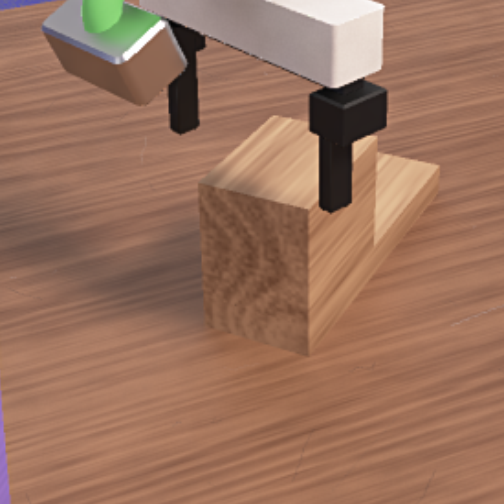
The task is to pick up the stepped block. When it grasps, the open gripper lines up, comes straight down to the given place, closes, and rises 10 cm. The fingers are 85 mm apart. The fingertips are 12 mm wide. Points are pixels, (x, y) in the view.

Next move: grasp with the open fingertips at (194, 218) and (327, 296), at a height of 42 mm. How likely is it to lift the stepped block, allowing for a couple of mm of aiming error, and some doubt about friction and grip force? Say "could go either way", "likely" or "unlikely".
unlikely
